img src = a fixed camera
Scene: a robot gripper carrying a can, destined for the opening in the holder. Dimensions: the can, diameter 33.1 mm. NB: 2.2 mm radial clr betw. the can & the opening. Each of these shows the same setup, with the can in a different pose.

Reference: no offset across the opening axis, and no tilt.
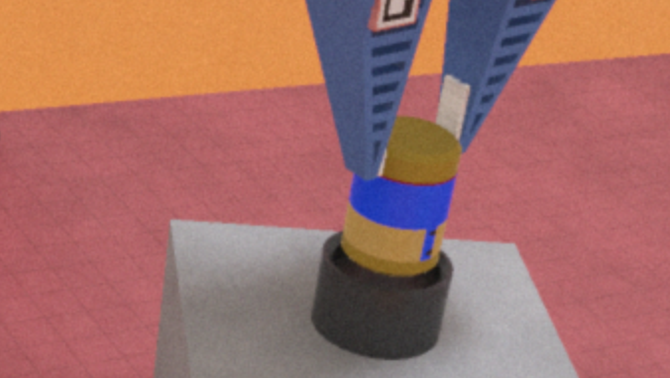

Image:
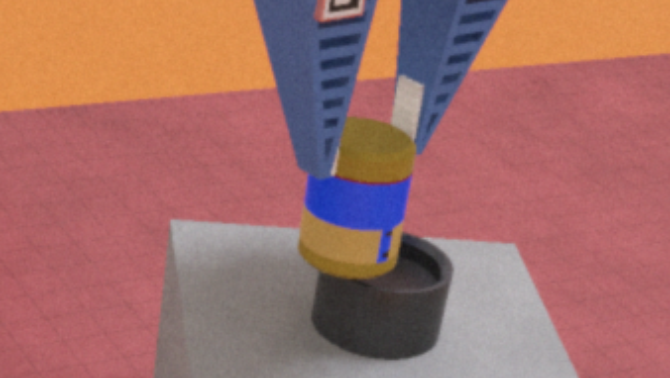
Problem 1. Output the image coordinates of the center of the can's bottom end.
(346, 258)

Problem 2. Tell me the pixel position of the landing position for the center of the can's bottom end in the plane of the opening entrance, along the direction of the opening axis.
(345, 263)

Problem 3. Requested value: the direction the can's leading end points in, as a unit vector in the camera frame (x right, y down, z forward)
[-0.15, 0.83, 0.53]

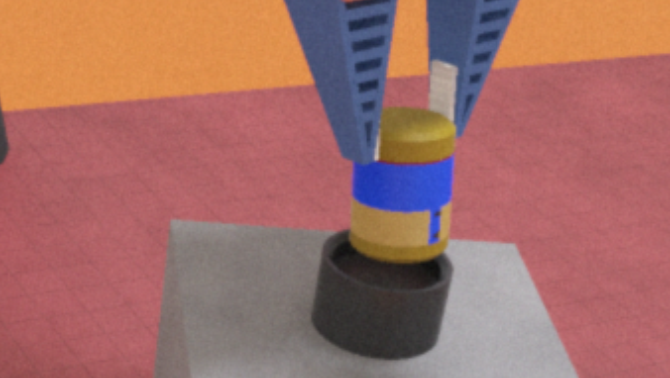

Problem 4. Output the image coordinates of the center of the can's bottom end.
(398, 246)

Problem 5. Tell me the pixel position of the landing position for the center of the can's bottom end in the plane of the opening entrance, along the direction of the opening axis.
(397, 255)

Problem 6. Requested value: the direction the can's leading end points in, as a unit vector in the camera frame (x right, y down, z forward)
[-0.04, 0.88, 0.48]

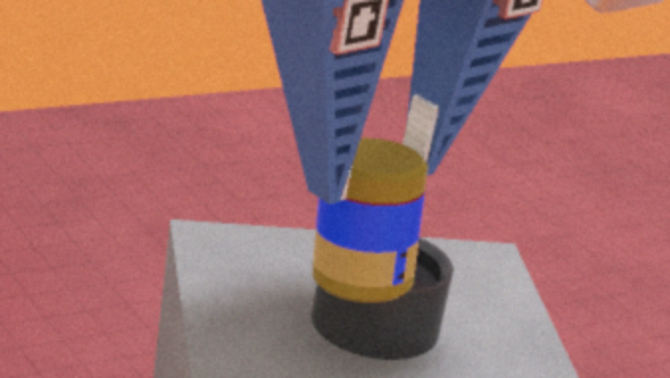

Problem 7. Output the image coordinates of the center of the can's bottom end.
(361, 282)

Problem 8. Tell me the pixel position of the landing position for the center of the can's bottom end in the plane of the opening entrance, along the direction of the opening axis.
(361, 286)

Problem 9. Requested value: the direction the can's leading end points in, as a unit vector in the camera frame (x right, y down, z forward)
[-0.10, 0.85, 0.52]

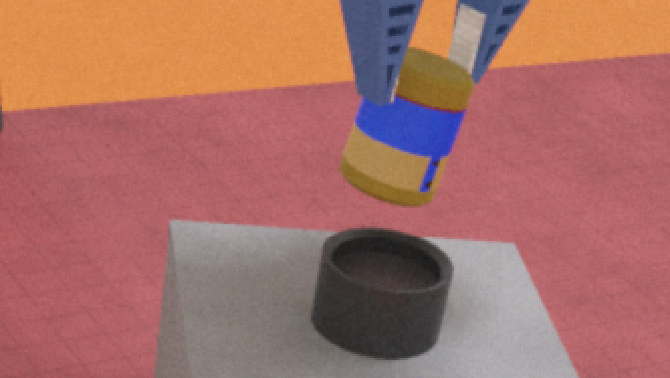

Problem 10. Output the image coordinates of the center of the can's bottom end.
(384, 187)

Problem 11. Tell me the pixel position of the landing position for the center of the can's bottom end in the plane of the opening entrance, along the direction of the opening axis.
(373, 247)

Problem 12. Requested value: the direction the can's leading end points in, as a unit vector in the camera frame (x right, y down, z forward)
[-0.31, 0.84, 0.45]

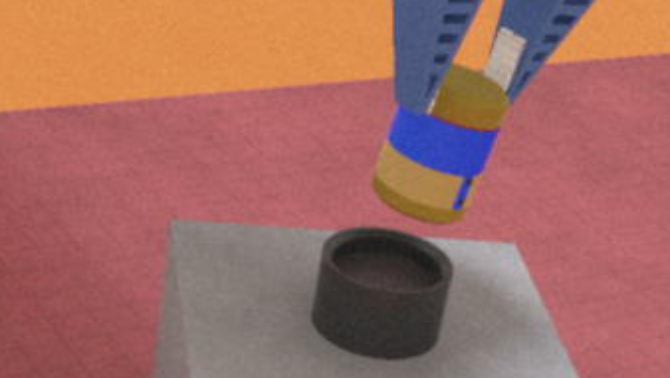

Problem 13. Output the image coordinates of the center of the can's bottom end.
(416, 202)

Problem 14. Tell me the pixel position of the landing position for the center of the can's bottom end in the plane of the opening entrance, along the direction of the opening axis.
(404, 260)

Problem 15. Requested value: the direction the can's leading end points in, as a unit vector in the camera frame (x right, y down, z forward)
[-0.31, 0.81, 0.50]

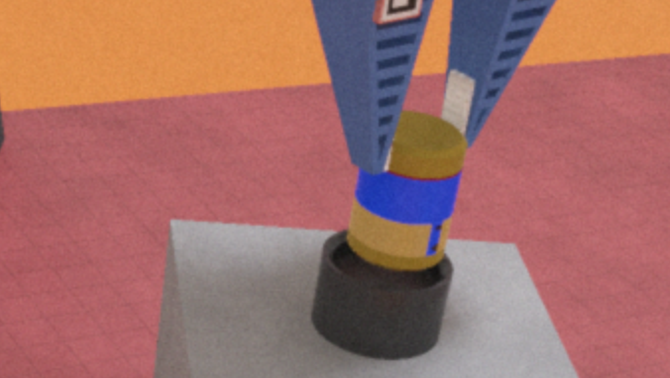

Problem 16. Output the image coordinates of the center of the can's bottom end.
(394, 249)

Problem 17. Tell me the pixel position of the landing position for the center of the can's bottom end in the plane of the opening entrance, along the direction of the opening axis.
(393, 257)

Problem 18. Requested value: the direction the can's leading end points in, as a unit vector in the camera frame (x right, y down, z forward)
[-0.16, 0.81, 0.57]

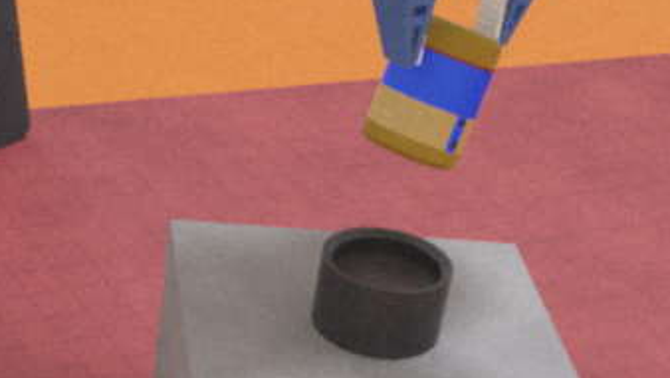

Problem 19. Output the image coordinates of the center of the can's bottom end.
(406, 153)

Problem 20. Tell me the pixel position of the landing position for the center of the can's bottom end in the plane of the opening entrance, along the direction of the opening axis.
(388, 247)

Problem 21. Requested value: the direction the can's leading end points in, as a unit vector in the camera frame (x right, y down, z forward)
[-0.36, 0.89, 0.28]
